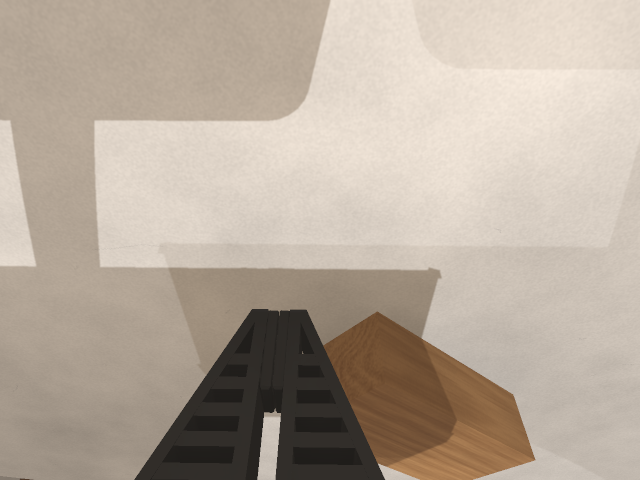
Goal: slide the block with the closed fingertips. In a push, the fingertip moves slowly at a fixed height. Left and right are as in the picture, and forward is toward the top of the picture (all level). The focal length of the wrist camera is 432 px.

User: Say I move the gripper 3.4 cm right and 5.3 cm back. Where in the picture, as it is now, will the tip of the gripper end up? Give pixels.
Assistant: (397, 423)

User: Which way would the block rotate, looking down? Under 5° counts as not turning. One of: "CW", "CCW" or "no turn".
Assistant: no turn
